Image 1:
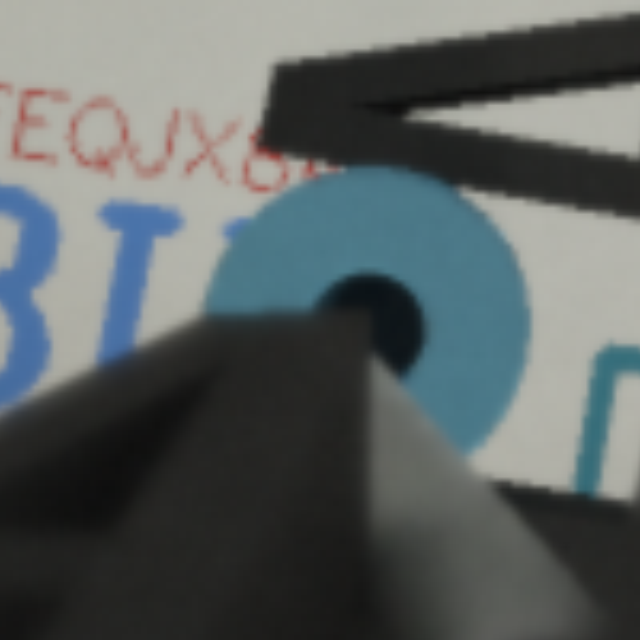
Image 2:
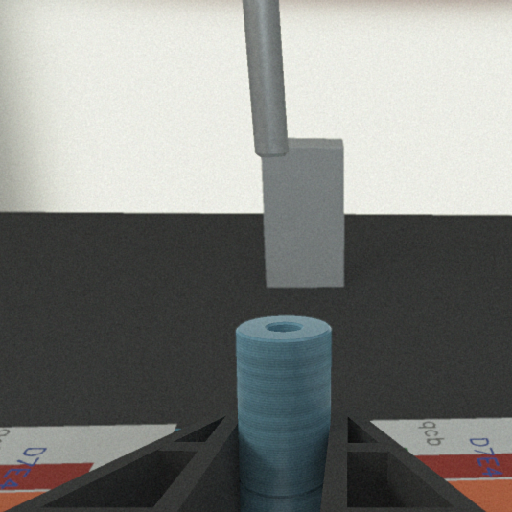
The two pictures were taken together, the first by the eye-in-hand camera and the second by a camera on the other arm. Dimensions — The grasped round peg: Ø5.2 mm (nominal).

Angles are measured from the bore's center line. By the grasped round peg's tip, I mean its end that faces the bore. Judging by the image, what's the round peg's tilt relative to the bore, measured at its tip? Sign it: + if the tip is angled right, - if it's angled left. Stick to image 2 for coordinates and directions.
4°
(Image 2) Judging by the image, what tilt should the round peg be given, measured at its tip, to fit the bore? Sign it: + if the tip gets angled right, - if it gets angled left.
-4°
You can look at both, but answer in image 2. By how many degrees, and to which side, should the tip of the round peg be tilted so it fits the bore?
4° to the left
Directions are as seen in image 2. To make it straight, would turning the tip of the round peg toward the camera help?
Yes
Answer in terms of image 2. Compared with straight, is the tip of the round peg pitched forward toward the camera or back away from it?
The tip is pitched back away from the camera.
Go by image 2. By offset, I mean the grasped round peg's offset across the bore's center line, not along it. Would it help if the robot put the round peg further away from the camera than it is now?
No
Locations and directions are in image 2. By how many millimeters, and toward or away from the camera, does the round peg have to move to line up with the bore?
1 mm toward the camera.
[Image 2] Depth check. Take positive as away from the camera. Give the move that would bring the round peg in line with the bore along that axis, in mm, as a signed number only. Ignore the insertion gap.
-1
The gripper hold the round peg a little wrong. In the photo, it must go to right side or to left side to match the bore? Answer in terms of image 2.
Right side
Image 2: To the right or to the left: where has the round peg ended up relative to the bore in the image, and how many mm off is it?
To the left, 2 mm
